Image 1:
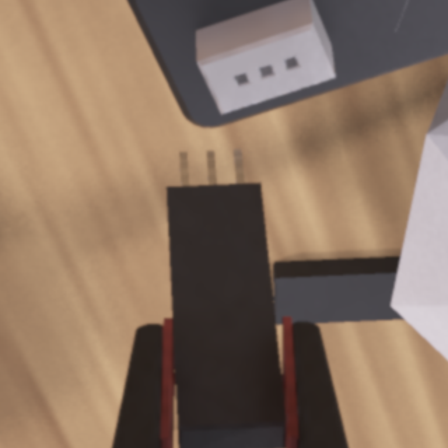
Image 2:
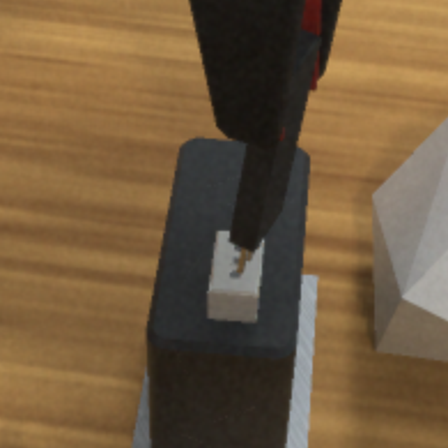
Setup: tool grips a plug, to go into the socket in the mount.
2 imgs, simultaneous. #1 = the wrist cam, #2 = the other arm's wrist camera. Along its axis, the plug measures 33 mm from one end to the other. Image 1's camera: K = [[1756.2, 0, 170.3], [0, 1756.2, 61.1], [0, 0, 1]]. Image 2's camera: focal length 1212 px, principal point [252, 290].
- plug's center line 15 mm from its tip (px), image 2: [266, 173]
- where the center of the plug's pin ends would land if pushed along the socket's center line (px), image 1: [209, 107]
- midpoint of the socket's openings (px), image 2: [237, 260]
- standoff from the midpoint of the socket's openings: 7.4 mm
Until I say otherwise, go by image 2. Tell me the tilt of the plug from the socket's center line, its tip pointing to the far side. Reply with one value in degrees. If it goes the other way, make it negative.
0
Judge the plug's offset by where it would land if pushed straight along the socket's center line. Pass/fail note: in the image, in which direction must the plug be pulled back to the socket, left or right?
Left
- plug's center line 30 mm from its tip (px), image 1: [229, 406]
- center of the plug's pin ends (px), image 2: [248, 259]
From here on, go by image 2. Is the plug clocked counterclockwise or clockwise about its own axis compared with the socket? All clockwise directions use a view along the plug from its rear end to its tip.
clockwise
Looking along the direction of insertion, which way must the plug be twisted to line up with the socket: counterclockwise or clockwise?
counterclockwise
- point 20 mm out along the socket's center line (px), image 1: [276, 202]
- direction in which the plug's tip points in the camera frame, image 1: [-0.03, -0.64, 0.77]
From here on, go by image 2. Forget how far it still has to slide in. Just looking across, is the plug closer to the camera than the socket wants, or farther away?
closer
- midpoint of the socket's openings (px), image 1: [266, 71]
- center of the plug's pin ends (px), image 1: [210, 153]
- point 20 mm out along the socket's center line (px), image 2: [242, 149]
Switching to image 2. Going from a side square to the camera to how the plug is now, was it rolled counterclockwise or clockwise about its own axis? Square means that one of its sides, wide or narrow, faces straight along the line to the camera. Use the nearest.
clockwise
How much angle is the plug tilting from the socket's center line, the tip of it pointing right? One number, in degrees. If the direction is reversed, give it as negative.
-6
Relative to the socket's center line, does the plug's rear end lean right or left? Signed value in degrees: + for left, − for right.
-6
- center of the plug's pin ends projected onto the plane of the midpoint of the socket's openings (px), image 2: [246, 297]
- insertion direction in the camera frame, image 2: [-0.04, 0.67, 0.74]
